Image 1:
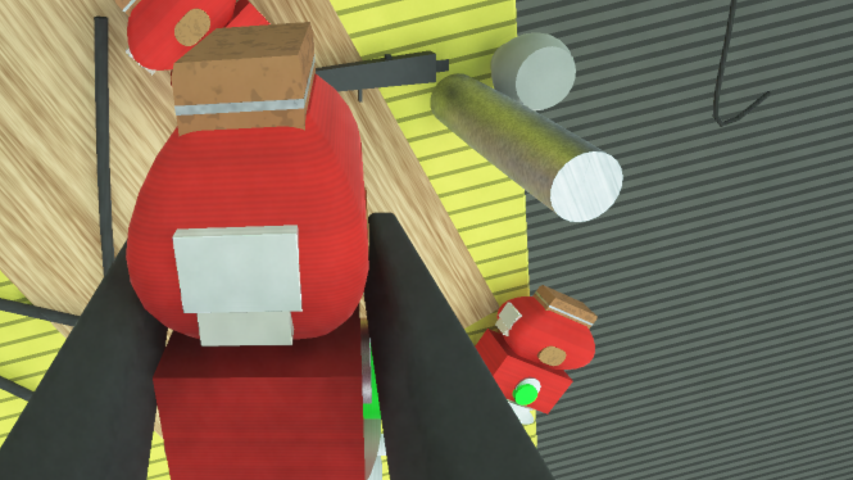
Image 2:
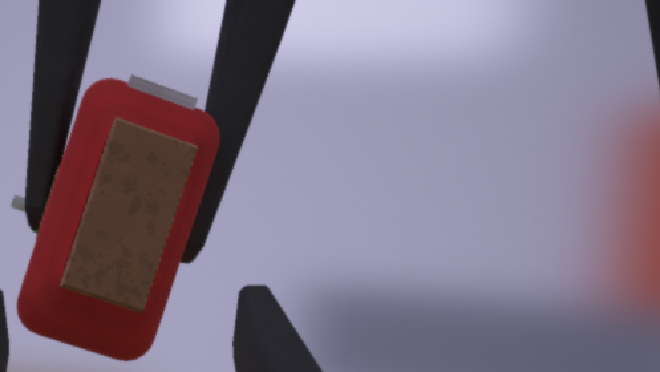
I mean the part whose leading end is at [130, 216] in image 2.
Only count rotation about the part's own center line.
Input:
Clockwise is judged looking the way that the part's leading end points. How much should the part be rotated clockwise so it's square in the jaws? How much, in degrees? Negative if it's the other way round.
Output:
5.9
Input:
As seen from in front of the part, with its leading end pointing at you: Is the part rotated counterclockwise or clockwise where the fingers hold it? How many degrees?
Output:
Clockwise, 5.9°
